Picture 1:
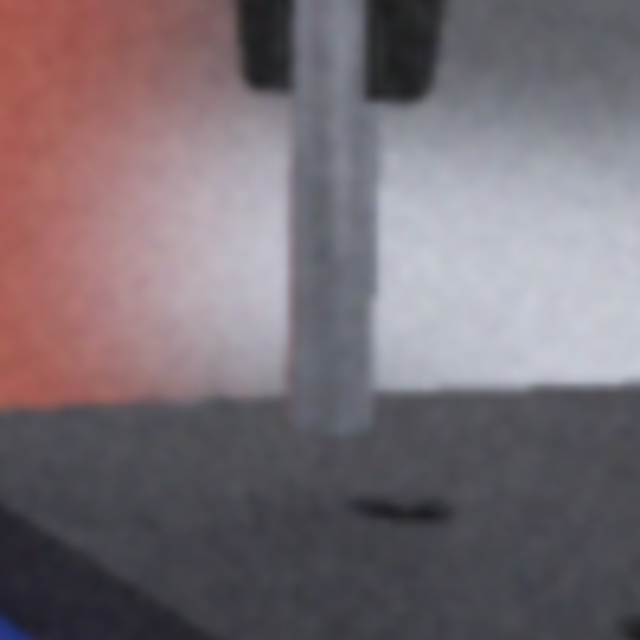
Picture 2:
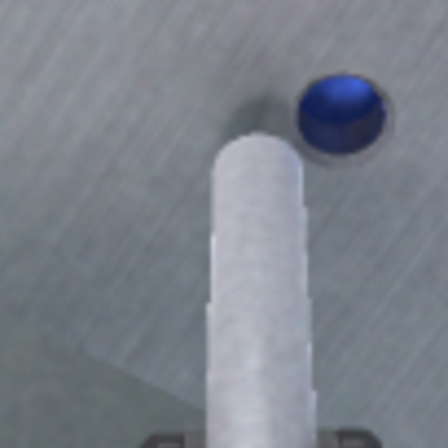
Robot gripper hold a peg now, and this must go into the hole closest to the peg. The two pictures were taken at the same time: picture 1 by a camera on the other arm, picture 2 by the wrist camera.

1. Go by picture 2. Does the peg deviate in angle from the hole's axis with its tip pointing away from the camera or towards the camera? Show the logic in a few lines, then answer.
If it were straight, the peg would be seen about 34° from end-on
It's seen about 39° from end-on
Its rear end leans 39 - 34 = 5° away from the camera, so its tip points towards the camera
Final answer: Towards
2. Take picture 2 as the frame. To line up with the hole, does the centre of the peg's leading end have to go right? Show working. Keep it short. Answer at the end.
Tip at (258, 171), hole at (341, 121)
Gap along the axis ≈ 6.8 mm
Pushed straight in, it lands at (257, 128)
Its miss has a component of 83.9 px left
Scale that way ≈ 10.52 px/mm
Offset = 83.9 / 10.52 = 8.0 mm
Final answer: Yes
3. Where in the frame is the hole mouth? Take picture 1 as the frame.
(403, 507)
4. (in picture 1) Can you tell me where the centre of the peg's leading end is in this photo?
(329, 422)
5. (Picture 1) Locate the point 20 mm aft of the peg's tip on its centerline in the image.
(333, 208)
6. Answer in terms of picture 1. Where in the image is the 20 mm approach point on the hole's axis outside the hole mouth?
(418, 290)
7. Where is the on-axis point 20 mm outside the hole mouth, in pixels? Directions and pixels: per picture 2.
(355, 258)
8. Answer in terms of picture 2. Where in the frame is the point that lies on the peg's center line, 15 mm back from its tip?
(259, 293)
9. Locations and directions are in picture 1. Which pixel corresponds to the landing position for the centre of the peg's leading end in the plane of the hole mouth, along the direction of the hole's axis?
(324, 494)
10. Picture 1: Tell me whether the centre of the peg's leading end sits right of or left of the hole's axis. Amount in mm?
7.3 mm left
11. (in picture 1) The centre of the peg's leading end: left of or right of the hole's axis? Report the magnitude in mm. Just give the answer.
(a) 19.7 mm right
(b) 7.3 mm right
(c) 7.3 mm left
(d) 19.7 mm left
c
